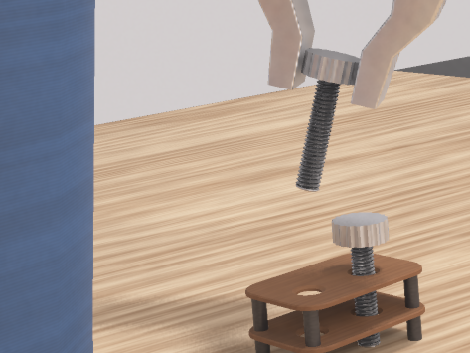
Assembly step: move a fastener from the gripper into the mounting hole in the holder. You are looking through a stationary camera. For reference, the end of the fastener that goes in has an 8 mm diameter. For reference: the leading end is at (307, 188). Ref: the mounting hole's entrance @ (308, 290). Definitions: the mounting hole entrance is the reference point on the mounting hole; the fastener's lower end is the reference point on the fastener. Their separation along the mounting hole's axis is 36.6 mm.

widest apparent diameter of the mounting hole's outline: 26 px
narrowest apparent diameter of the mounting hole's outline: 8 px
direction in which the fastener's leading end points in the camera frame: [-0.19, 0.97, 0.12]
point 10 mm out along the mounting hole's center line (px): (306, 260)
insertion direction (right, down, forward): [0.08, 0.99, 0.09]
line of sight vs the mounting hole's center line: 73°
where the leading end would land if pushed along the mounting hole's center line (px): (316, 300)
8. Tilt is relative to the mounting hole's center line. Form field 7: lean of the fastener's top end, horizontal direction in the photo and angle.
Right, 16°
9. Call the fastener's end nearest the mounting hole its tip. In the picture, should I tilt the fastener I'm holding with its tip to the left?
No
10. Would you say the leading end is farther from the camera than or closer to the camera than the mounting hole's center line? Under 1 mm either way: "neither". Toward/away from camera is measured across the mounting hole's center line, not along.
closer
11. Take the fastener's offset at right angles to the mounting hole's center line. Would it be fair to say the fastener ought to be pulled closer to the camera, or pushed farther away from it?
pushed
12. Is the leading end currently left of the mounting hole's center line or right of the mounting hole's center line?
right
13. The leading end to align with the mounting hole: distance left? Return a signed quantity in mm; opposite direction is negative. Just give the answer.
2.1
